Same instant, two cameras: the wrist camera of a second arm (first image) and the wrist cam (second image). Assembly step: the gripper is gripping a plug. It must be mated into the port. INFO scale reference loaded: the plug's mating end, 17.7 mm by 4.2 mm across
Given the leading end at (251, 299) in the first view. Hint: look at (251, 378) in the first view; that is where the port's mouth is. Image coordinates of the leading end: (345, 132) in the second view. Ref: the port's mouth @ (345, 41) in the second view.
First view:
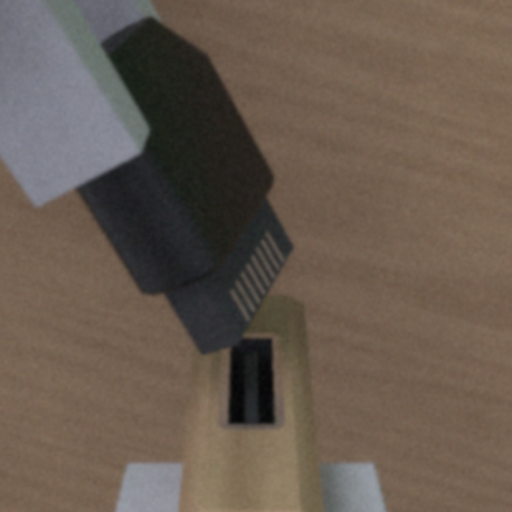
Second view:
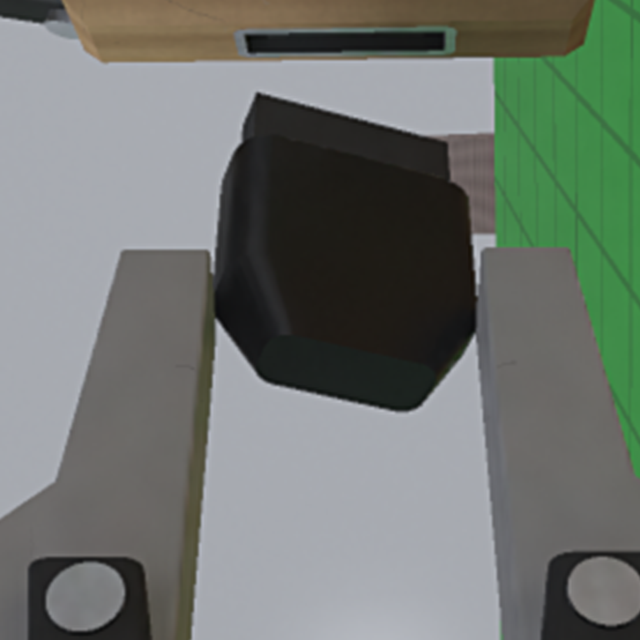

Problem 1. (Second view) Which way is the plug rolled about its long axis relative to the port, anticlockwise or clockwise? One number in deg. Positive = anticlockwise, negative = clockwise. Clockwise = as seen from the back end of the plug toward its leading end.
-21
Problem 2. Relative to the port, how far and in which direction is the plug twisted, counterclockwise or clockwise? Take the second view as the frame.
It's twisted 21° clockwise.
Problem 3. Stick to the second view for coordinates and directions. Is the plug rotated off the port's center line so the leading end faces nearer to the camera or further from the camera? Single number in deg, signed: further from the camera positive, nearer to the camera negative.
28
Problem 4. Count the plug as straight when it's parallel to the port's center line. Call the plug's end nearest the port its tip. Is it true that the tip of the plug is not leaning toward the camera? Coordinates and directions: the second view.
Yes
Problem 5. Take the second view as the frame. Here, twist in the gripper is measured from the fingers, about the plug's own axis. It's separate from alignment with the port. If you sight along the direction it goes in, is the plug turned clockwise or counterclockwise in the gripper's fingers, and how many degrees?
Clockwise, 19 degrees
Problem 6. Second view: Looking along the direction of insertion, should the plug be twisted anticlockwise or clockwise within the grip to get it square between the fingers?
anticlockwise
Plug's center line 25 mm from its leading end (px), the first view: (118, 74)
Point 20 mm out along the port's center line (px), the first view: (251, 190)
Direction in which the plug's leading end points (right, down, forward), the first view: [0.47, 0.80, 0.38]
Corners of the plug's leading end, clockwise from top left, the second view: (256, 89), (447, 140), (431, 173), (242, 124)
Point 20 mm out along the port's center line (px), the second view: (345, 256)
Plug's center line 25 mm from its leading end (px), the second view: (346, 348)
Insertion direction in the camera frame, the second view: [-0.01, -0.91, 0.41]
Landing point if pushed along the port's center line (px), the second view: (345, 41)
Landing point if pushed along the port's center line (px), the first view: (251, 378)
